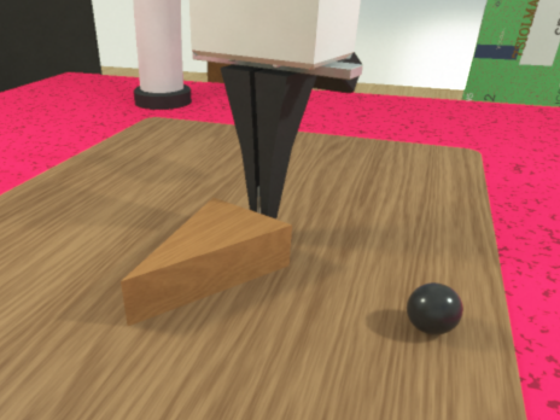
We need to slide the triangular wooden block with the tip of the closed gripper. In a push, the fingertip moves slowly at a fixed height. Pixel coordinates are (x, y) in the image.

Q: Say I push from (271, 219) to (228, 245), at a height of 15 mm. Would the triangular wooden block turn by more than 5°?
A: No.
